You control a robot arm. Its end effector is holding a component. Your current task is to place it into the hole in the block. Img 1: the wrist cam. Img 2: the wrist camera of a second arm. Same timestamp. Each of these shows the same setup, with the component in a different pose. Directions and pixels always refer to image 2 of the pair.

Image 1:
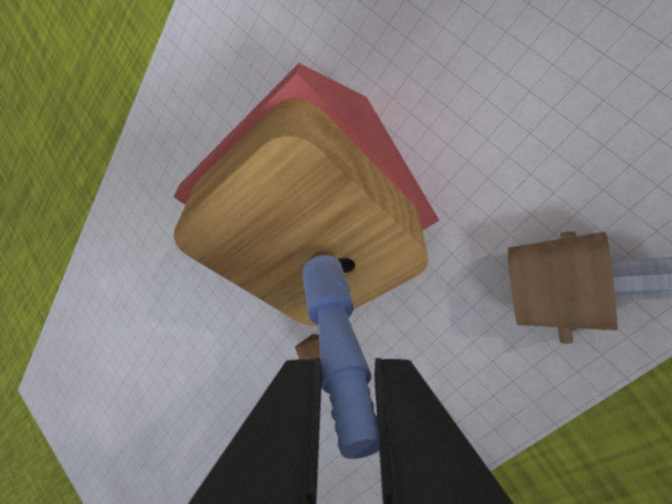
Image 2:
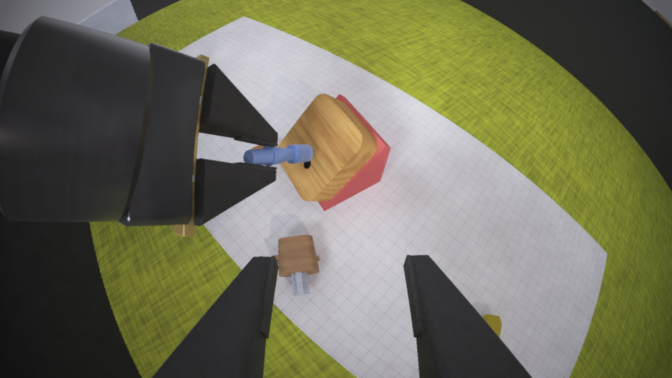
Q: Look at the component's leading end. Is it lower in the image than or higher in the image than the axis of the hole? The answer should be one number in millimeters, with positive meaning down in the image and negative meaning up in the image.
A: -8.5

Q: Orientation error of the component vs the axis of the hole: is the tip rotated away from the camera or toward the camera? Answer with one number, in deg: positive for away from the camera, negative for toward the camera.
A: 6

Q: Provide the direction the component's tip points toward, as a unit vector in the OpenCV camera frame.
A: [0.53, -0.14, 0.84]

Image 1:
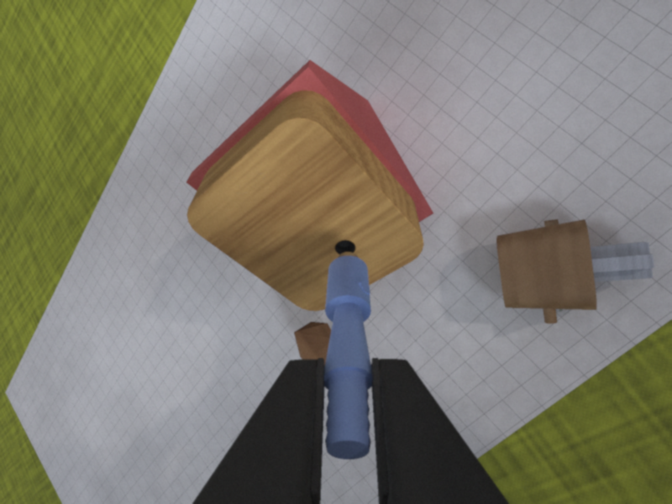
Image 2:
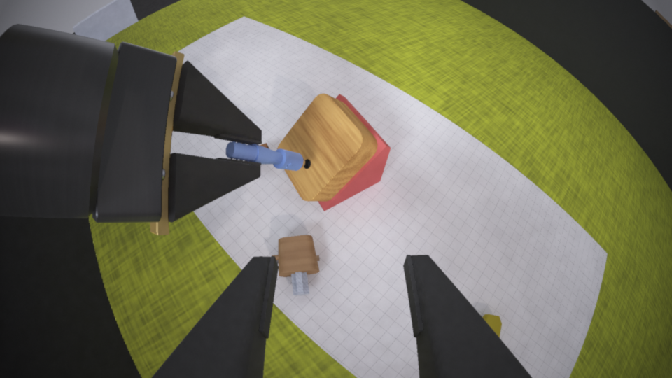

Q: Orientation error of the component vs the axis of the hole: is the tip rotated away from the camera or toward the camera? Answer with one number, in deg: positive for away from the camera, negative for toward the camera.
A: 1

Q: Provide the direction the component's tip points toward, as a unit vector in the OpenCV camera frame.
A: [0.57, 0.06, 0.82]

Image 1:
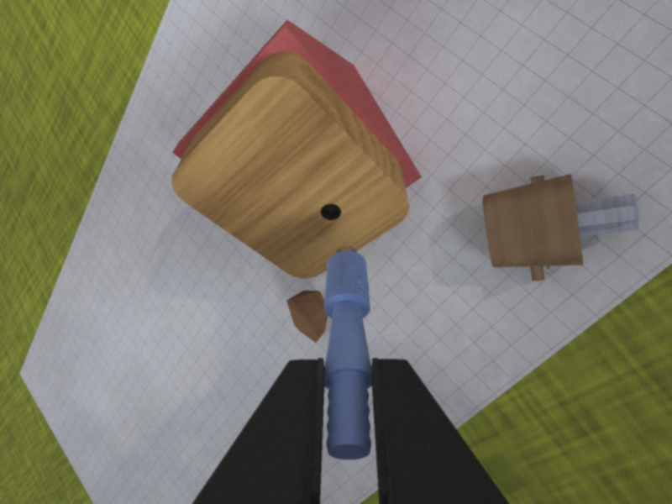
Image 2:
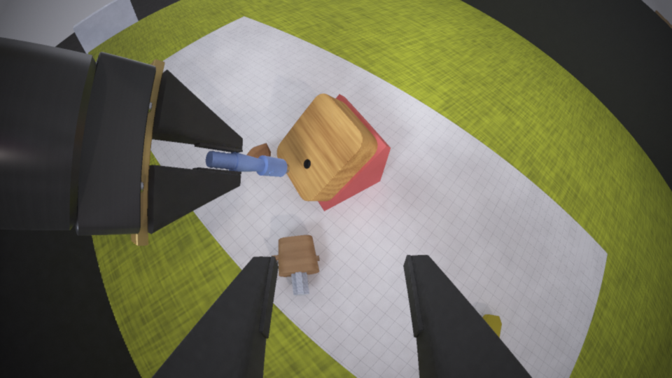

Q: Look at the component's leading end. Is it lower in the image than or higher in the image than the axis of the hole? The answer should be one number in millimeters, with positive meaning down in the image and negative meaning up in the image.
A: 5.4

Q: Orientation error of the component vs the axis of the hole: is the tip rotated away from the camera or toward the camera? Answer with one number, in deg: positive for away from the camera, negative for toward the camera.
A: 0

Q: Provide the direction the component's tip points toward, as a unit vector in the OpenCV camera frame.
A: [0.59, 0.05, 0.81]

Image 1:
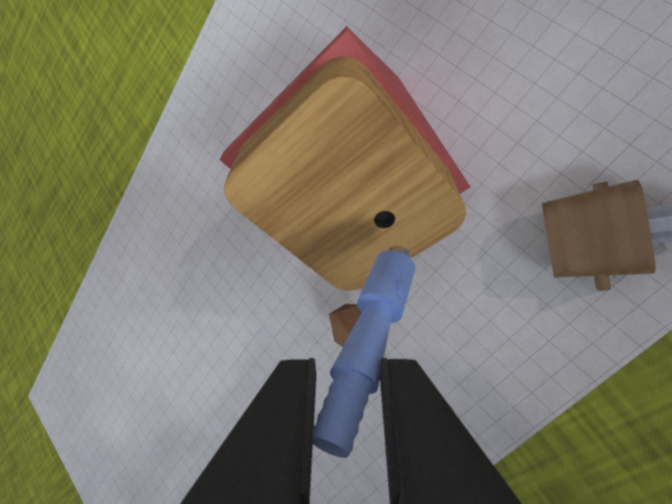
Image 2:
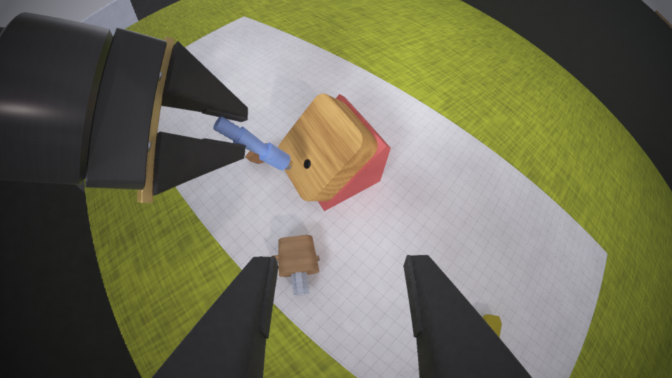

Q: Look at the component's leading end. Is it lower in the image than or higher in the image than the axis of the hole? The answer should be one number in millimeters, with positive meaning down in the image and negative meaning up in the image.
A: 3.0

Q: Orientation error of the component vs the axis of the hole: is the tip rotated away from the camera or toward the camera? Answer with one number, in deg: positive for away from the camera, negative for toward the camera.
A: -10

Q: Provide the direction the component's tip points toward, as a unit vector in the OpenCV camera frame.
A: [0.63, 0.39, 0.67]
